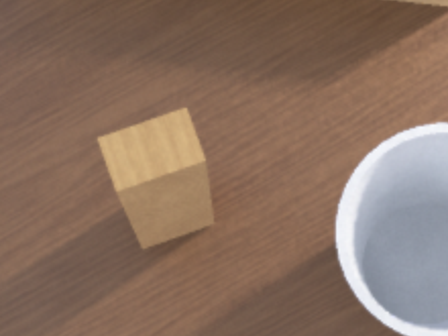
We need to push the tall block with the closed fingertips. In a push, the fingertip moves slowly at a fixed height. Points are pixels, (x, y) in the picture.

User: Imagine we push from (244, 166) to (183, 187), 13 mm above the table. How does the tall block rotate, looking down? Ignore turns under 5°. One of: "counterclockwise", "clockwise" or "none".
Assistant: counterclockwise

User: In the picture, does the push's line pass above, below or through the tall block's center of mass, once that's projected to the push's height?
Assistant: Above it

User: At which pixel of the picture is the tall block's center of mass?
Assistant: (162, 185)

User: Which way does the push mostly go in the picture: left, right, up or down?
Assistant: left
